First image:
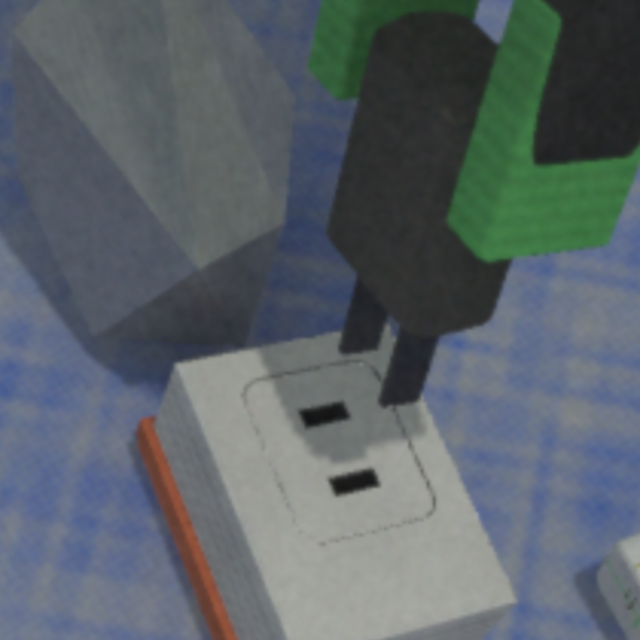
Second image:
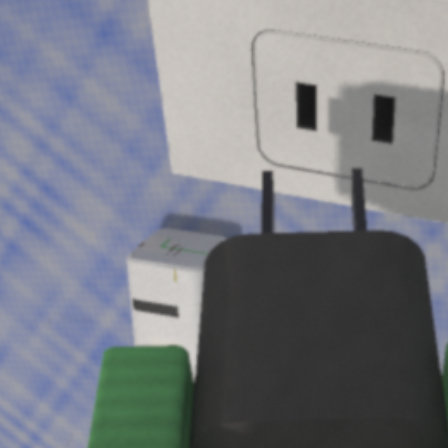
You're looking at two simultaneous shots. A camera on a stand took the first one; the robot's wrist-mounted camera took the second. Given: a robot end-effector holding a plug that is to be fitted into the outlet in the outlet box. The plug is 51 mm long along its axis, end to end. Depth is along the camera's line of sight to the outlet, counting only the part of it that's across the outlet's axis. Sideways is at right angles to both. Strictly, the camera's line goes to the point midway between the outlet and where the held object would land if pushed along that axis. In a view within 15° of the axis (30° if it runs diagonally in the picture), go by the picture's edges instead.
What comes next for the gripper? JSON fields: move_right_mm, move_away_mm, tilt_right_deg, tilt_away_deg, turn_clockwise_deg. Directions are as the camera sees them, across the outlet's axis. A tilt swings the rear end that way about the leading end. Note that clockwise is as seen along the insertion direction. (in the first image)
{"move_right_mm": 0.3, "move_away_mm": -0.9, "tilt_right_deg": 11, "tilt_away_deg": -16, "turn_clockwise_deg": 0}
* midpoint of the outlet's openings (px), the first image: [339, 448]
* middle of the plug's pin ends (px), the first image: [377, 377]
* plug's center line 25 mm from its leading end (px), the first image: [419, 233]
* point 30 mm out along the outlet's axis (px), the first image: [399, 342]
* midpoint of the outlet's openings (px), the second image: [344, 113]
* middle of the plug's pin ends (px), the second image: [312, 185]
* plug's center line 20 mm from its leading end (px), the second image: [315, 283]
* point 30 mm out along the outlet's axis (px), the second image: [282, 224]
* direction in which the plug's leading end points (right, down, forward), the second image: [-0.02, -0.77, 0.64]
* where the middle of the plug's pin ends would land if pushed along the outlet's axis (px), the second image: [349, 116]
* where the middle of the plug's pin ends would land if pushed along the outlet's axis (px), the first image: [340, 442]

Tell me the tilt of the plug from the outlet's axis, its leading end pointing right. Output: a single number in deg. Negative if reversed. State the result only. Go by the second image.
-19

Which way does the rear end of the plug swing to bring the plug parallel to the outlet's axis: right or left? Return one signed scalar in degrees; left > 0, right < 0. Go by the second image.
+19
